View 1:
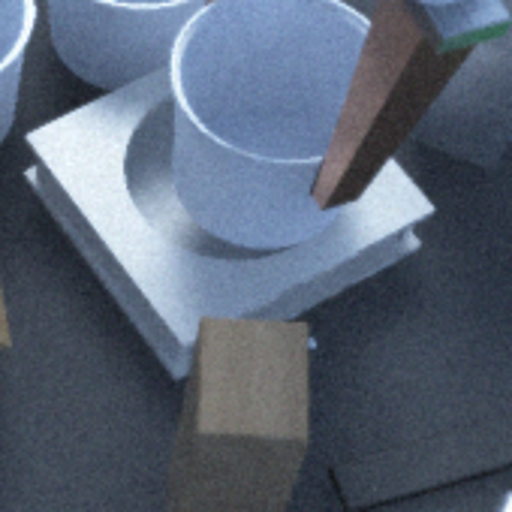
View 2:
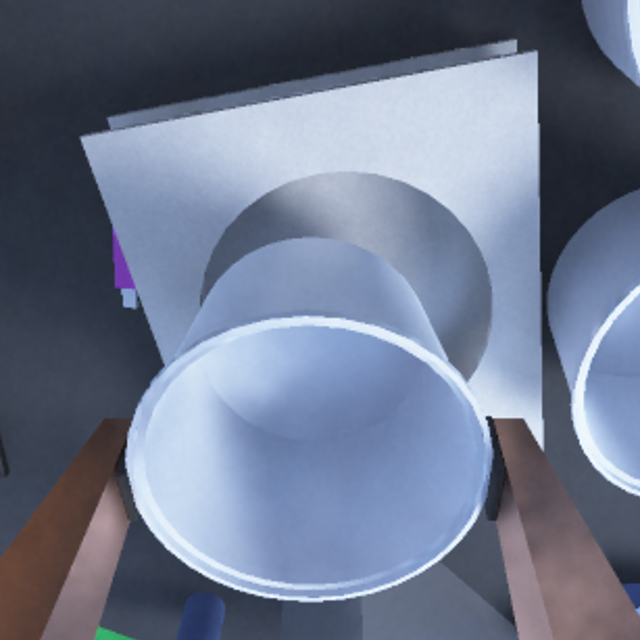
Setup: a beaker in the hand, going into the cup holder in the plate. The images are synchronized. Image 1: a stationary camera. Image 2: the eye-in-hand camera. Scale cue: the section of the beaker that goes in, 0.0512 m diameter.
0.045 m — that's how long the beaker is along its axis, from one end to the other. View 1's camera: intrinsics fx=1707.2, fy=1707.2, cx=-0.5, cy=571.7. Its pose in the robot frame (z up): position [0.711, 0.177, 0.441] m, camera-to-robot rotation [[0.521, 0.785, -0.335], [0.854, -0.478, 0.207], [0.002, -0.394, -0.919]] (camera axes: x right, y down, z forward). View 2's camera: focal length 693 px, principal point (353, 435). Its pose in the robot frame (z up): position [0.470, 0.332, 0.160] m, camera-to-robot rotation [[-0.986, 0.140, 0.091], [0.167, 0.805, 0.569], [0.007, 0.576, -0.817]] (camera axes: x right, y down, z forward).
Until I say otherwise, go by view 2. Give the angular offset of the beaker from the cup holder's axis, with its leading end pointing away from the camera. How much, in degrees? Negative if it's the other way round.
-1.2
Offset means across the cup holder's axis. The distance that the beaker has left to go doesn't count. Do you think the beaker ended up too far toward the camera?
No
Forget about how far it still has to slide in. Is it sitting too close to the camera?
No
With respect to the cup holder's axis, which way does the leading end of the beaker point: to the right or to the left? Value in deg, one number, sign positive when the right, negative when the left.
-1.9
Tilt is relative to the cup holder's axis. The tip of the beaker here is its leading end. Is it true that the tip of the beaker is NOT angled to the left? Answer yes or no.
no
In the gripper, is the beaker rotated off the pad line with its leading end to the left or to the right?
Left
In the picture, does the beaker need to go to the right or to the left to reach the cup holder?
It needs to go to the right.
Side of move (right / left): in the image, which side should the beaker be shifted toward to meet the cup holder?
Right
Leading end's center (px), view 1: (259, 177)
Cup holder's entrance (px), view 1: (231, 169)
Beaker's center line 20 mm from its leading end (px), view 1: (269, 132)
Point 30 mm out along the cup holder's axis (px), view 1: (245, 104)
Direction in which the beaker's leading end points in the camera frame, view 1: [-0.01, 0.43, 0.90]
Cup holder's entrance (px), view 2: (347, 322)
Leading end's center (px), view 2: (313, 349)
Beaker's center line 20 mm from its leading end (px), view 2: (313, 399)
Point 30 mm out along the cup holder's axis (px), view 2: (347, 394)
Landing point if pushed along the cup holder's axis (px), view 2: (314, 344)
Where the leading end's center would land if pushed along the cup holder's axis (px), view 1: (258, 182)
